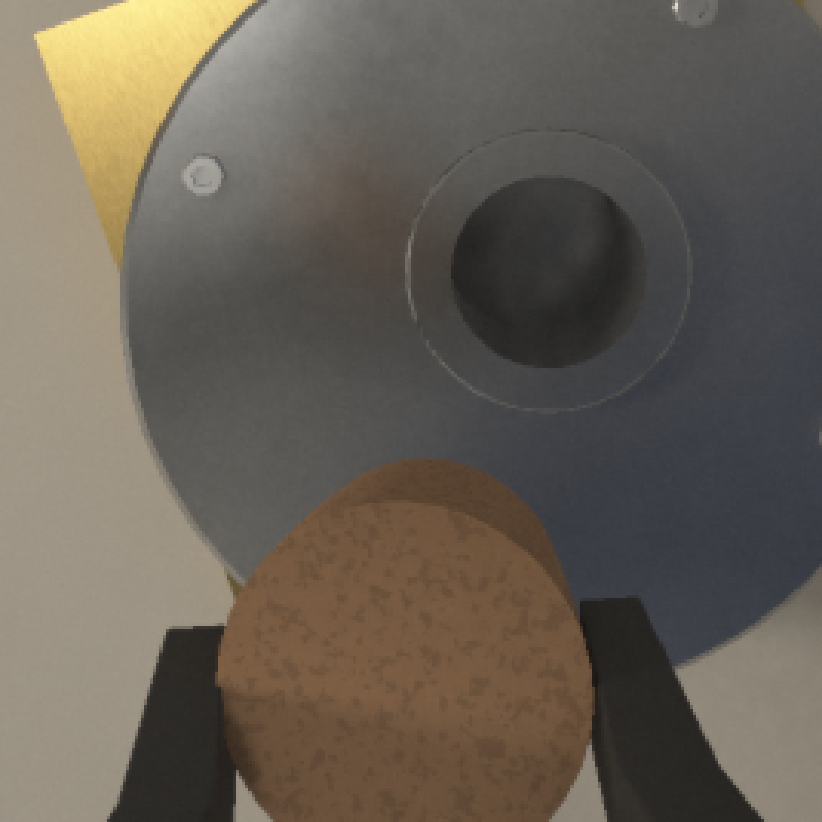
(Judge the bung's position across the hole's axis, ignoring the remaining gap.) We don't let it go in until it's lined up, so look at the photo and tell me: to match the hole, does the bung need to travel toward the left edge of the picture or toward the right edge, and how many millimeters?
Toward the right edge, 19 mm

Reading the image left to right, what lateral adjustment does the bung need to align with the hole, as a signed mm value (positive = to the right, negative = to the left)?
+19 mm

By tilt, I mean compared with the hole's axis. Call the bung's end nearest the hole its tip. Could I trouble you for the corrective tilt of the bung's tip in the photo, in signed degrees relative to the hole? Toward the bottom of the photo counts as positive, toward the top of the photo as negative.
-5°

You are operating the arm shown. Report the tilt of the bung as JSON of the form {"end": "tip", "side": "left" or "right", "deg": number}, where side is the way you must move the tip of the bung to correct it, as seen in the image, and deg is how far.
{"end": "tip", "side": "left", "deg": 6}

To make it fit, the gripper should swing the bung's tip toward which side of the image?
Left

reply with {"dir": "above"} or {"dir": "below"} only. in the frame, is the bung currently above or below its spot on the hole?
{"dir": "below"}
